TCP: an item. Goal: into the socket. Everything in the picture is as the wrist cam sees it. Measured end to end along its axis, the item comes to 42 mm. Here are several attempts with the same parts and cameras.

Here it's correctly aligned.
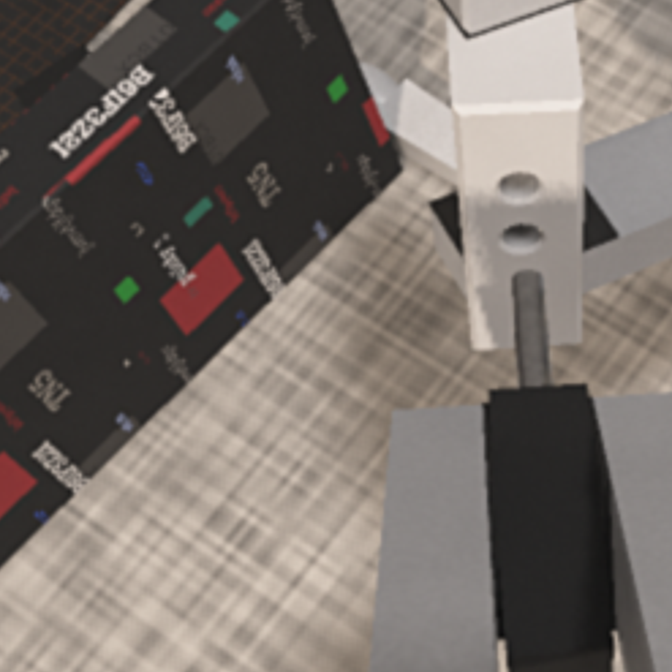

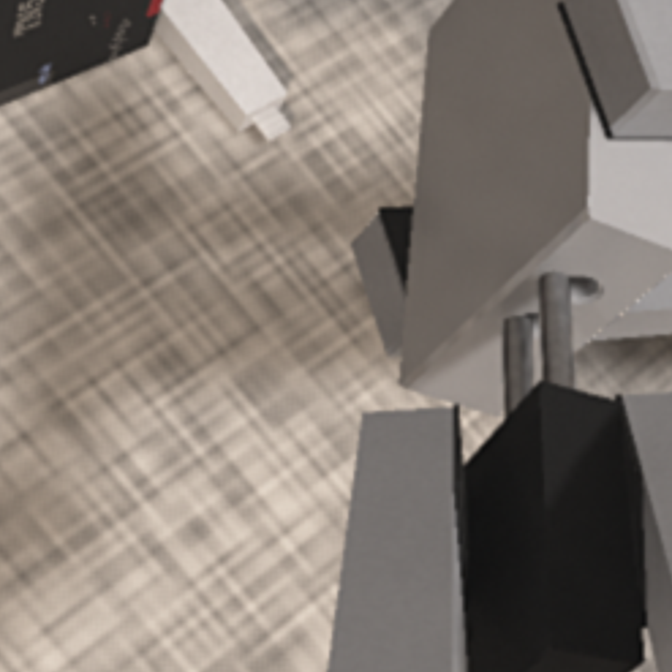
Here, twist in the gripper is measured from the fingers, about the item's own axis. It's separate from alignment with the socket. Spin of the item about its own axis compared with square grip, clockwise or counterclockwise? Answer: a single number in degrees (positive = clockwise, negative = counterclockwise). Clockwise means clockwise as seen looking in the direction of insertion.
28
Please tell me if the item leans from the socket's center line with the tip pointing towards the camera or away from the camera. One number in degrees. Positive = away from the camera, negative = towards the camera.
4
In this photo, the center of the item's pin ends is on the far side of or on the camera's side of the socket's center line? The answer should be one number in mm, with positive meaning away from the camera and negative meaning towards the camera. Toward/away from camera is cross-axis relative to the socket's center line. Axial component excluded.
-2
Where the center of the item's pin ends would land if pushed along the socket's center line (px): [535, 293]

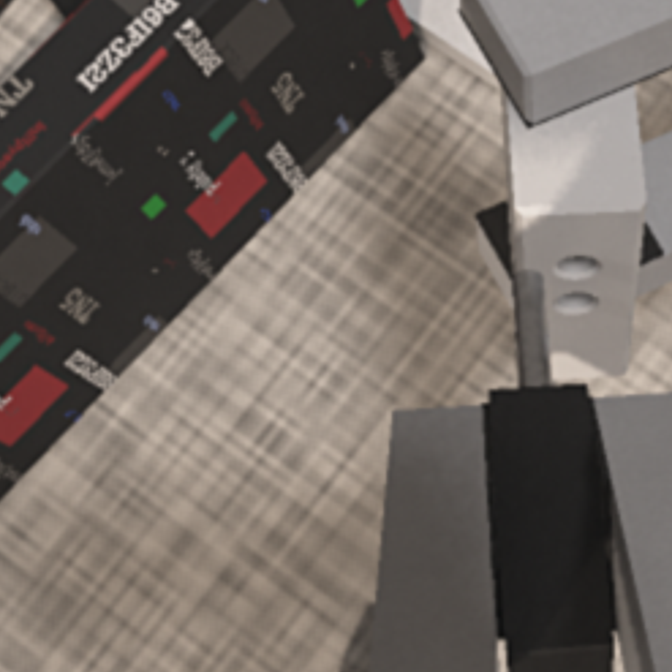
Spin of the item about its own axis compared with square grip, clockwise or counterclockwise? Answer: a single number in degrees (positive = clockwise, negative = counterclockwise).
0
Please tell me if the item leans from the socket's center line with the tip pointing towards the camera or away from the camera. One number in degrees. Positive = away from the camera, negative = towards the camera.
10
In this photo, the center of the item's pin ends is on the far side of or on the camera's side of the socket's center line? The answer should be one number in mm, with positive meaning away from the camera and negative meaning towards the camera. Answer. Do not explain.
-6
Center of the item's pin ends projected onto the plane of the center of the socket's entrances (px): [525, 262]

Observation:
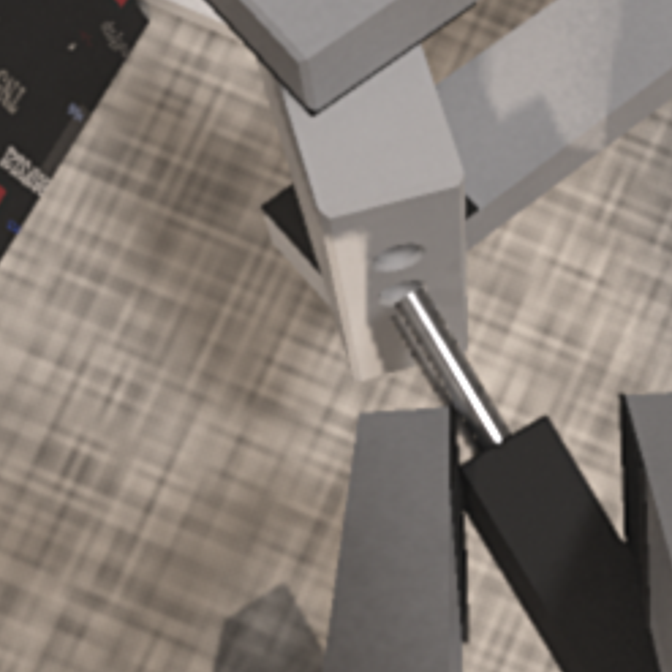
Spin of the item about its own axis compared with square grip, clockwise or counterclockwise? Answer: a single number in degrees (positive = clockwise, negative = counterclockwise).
8
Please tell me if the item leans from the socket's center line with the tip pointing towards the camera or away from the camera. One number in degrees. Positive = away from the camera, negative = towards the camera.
-16
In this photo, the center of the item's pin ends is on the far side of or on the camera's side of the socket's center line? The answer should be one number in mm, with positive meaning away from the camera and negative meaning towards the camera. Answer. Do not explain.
0
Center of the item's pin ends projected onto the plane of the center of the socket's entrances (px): [398, 277]

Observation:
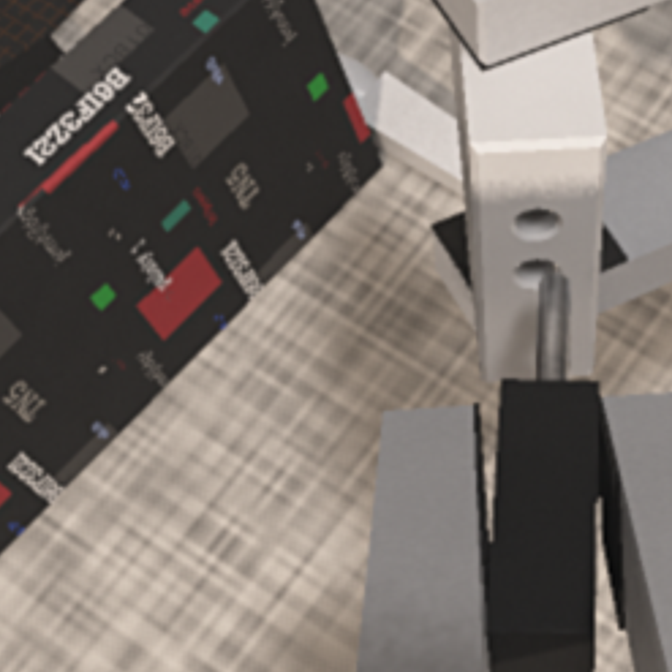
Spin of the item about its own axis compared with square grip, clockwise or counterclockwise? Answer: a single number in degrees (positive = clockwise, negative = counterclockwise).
0
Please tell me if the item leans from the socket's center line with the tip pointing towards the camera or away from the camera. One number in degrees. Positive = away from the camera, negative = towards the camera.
7
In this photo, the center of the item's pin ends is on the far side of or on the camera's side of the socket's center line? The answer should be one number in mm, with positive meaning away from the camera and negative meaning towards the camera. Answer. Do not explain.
5
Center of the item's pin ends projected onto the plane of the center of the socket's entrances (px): [551, 276]

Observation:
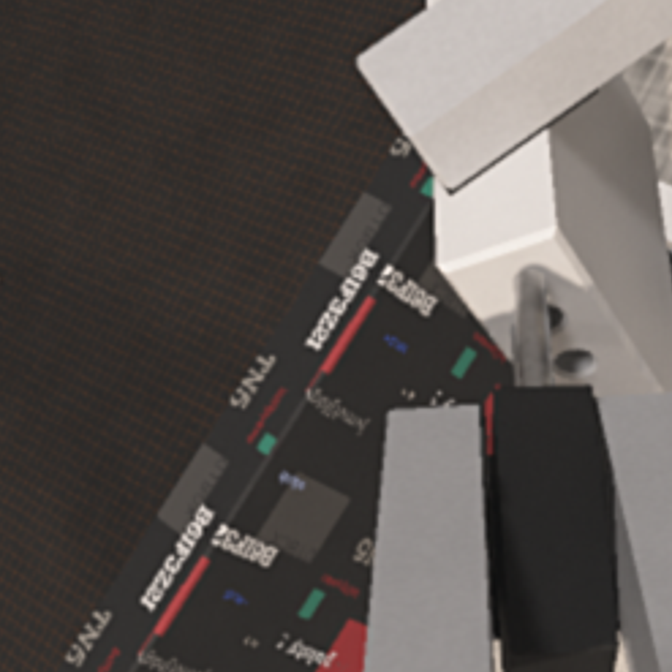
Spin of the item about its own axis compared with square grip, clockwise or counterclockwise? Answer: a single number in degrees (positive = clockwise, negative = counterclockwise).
3
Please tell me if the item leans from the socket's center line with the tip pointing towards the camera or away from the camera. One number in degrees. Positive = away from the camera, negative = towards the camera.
-3
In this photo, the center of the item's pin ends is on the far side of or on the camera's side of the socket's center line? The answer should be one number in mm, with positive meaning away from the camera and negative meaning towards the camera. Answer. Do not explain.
-7
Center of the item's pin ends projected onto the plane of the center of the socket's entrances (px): [526, 298]

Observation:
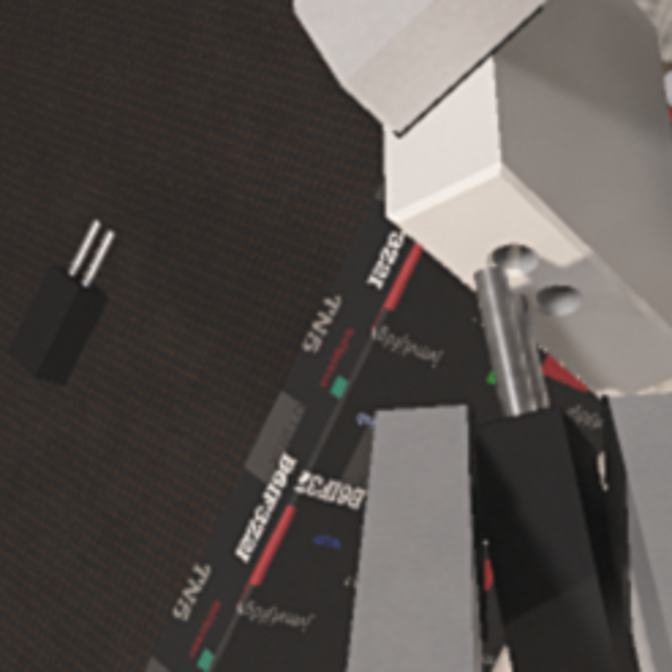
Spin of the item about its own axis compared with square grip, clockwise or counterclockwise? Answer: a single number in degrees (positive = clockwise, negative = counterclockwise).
-13
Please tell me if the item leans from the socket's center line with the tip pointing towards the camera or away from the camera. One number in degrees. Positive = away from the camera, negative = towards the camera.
-16
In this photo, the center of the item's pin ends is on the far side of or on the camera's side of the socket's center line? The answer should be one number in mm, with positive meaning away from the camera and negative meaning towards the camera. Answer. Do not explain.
-2
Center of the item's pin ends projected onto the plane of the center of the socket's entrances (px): [499, 271]

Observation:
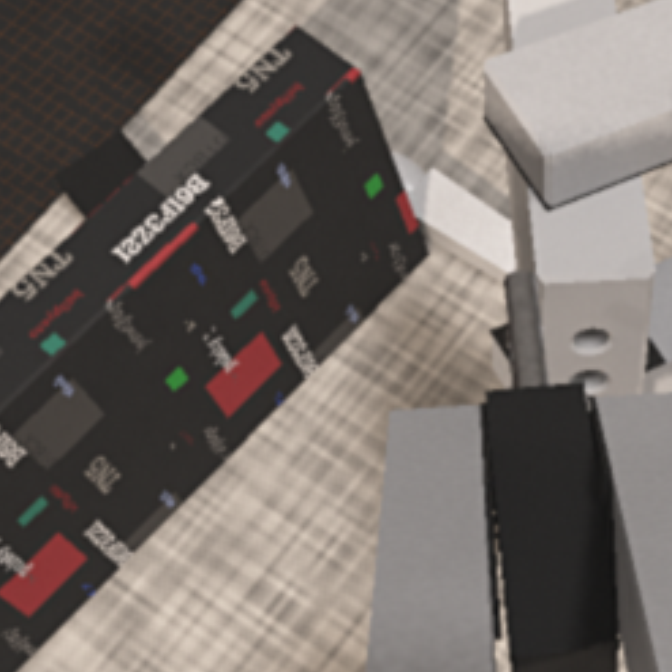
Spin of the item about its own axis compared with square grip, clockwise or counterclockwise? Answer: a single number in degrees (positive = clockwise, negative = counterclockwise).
0
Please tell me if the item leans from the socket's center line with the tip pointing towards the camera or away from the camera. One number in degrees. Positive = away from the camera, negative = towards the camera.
0
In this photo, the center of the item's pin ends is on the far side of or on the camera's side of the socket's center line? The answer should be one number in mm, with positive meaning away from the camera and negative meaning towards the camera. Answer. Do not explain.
-22
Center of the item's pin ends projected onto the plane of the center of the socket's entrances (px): [514, 243]
